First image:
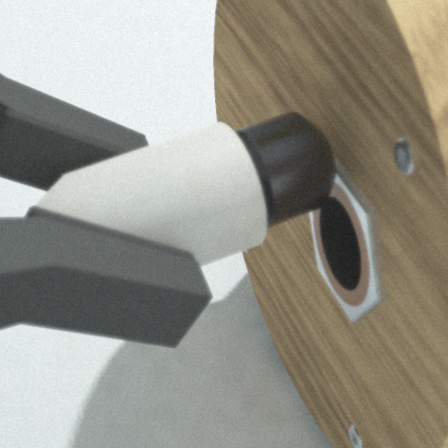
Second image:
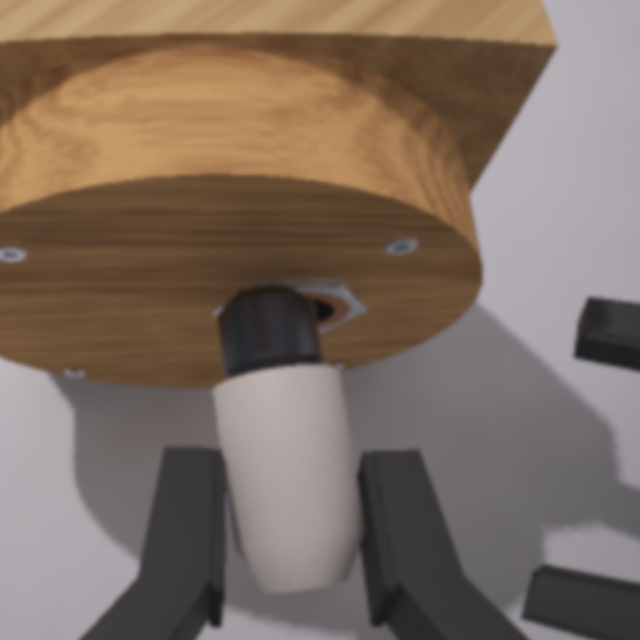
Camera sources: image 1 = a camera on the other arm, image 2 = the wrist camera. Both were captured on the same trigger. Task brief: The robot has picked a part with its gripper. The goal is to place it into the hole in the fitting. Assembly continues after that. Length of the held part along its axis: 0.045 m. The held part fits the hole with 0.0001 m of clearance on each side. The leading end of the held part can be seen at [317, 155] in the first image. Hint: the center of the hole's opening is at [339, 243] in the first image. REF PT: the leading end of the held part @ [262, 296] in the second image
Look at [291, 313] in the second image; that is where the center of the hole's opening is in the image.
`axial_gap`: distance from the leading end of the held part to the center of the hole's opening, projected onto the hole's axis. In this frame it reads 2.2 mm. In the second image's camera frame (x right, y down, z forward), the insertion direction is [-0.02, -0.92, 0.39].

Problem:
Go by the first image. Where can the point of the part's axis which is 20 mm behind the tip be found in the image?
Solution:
[201, 197]

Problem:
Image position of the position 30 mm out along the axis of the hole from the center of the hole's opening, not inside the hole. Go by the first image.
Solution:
[164, 290]

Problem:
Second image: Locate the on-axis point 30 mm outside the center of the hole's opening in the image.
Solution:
[301, 483]

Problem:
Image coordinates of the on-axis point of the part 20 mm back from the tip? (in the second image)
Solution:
[282, 420]

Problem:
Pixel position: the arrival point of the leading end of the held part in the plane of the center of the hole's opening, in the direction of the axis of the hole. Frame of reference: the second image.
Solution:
[262, 284]

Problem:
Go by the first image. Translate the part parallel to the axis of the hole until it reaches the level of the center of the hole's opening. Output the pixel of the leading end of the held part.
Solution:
[330, 152]

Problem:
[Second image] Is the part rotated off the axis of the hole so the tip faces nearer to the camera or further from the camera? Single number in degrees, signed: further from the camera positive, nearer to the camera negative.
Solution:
-3.2

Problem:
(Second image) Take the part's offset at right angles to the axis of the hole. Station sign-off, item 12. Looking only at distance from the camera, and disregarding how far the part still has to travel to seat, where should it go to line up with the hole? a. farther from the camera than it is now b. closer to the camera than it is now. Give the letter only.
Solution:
a

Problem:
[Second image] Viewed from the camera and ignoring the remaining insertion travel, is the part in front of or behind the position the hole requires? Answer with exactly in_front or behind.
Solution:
in_front

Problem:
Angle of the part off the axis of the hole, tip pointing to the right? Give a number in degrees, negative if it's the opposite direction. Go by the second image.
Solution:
-5.5

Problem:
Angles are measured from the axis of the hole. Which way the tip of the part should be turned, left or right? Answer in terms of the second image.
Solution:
It should be turned to the right.

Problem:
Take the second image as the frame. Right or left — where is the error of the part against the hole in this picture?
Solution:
Left

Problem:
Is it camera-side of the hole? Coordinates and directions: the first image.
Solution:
Yes.

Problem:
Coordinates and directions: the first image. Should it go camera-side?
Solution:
No.
